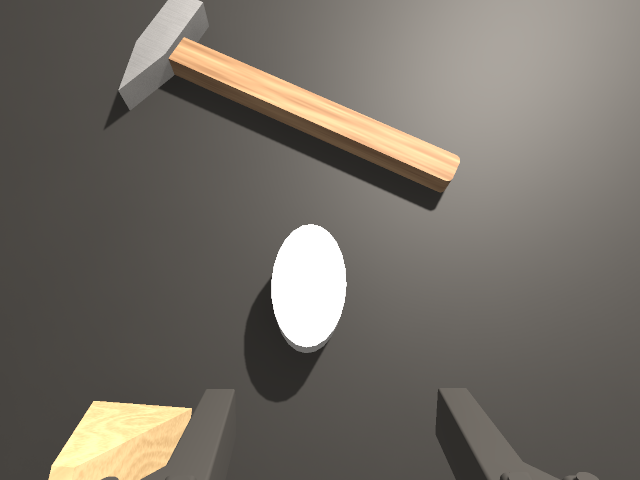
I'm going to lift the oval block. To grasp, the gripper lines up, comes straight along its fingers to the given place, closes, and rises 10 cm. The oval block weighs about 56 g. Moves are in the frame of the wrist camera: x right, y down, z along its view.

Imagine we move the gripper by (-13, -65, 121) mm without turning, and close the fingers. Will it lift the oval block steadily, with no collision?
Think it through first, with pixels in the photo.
Open fingertips: (250, 219) and (362, 220)
Their height above the table: 30 mm
Way in: clear.
The fingers overlap it by 3 mm from their tips.
They meet a corner or a slope.
That's too steep for friction to hold.
Answer: No
